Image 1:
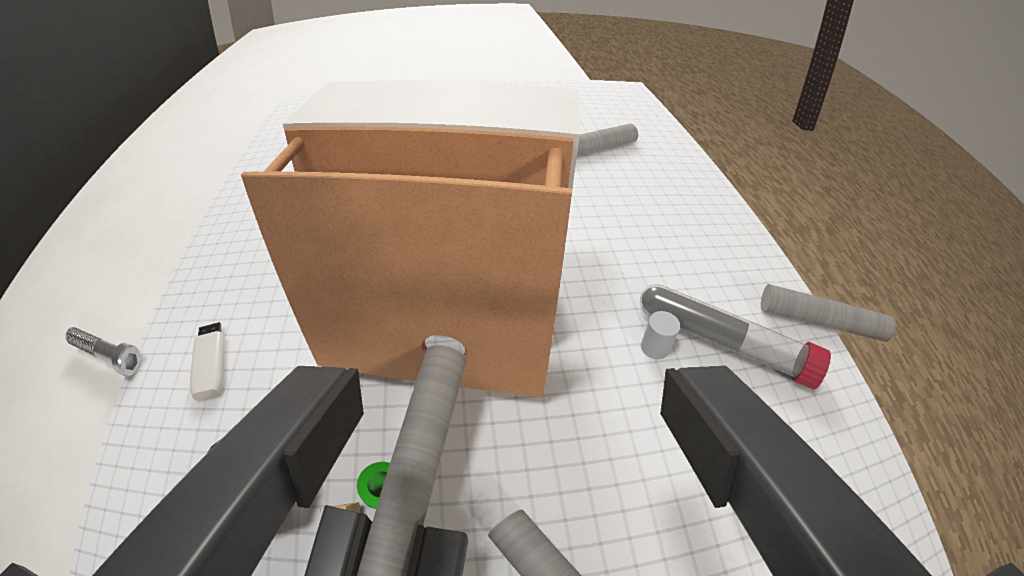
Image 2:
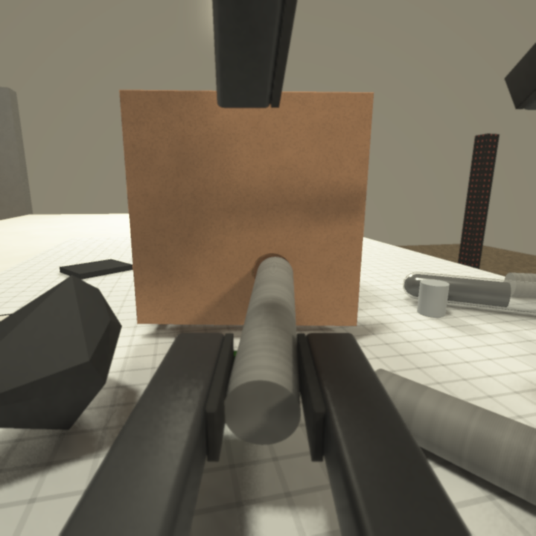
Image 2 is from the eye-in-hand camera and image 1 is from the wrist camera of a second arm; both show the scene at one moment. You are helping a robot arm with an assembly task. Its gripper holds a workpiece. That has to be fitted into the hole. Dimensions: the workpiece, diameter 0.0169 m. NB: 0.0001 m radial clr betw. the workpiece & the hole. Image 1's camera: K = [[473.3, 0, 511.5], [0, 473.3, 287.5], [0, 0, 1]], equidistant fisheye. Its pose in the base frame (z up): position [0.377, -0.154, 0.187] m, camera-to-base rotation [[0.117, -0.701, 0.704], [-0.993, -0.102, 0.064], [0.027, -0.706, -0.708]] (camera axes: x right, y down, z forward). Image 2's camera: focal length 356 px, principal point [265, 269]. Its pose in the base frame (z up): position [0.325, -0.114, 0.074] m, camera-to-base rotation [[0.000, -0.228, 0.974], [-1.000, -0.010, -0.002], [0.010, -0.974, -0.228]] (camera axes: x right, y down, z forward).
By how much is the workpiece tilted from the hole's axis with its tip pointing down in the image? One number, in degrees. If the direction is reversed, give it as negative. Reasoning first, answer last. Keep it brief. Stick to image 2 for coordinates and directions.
Tip at [275, 274]
50 mm back along its center line: [270, 322]
If it were straight, that would be at [279, 310]
The difference has a component of 11.6 px down in the image
At about 2.85 px/mm, that's 11.6 / 2.85 = 4.1 mm
Its tail end leans asin(4.1 / 50) = 5° that way, so its tip points up in the image
So: -5

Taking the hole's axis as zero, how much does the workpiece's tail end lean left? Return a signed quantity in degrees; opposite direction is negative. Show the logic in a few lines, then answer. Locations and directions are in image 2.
Tip at [275, 274]
50 mm back along its center line: [270, 322]
If it were straight, that would be at [279, 310]
The difference has a component of 8.7 px left
At about 3.02 px/mm, that's 8.7 / 3.02 = 2.9 mm
Its tail end leans asin(2.9 / 50) = 3° that way, so its tip points right
So: 3

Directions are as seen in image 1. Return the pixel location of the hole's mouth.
[444, 350]

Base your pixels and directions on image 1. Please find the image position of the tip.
[446, 356]

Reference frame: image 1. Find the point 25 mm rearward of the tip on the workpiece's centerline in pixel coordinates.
[429, 412]

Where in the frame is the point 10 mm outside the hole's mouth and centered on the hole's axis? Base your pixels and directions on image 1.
[438, 370]

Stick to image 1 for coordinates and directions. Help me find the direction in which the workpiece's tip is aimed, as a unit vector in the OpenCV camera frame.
[0.17, -0.75, 0.64]

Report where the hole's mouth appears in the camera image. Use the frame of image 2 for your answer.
[271, 272]

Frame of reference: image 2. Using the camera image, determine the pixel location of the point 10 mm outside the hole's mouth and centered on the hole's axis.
[272, 278]

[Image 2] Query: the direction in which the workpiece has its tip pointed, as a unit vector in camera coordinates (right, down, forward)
[0.06, -0.31, 0.95]

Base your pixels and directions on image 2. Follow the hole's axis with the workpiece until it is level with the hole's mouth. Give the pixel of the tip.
[274, 272]

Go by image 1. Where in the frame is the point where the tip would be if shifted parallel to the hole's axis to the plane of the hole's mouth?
[447, 350]
